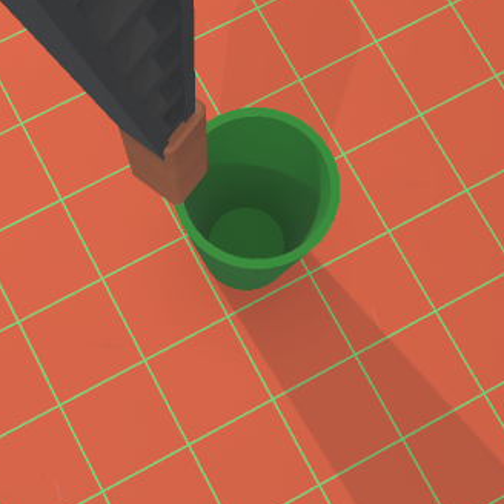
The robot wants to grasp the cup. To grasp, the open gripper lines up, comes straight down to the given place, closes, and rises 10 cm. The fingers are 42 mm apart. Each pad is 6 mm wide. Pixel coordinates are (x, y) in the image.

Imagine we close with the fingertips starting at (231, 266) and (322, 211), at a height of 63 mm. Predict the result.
A finger hits the cup on the way in.
